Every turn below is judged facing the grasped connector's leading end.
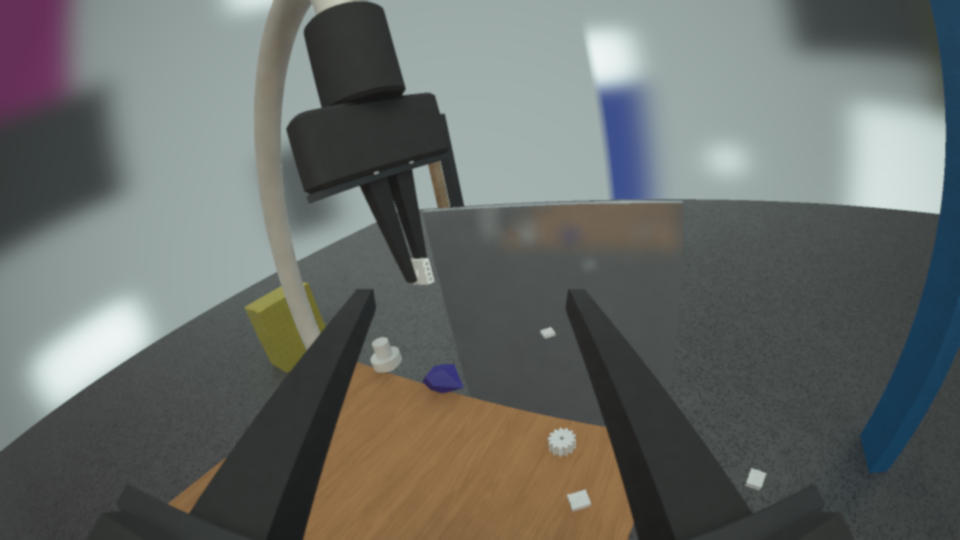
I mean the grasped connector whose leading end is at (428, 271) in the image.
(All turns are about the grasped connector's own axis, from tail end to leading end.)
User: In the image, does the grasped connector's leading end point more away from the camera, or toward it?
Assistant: toward
